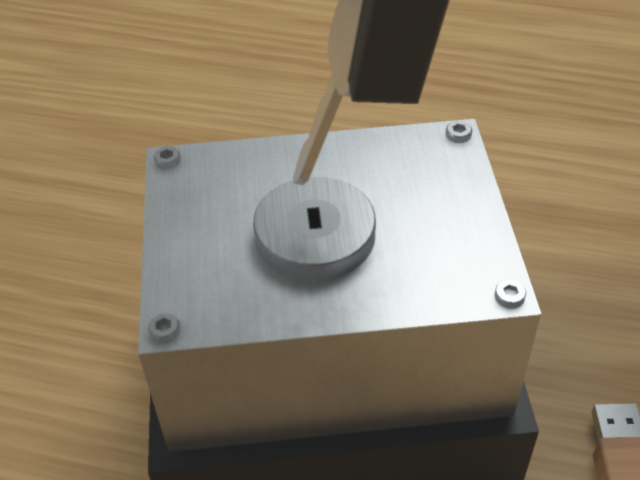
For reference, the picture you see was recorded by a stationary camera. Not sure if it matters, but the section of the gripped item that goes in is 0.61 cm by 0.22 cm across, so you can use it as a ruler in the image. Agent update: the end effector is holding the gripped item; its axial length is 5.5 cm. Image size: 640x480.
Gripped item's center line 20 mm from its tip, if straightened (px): (293, 111)
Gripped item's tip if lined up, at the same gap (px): (312, 181)
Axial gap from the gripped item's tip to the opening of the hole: 12 mm
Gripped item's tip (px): (297, 181)
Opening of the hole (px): (314, 218)
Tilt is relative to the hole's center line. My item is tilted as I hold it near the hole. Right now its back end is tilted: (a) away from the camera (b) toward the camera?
a
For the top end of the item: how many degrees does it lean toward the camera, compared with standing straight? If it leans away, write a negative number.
-9°
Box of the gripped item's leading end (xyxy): [292, 178, 302, 185]
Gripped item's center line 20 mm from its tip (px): (328, 106)
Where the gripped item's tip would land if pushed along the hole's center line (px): (300, 219)
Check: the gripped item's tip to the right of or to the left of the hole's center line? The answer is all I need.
Left
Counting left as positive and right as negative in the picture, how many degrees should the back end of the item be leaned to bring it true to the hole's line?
21°
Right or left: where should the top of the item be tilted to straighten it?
left
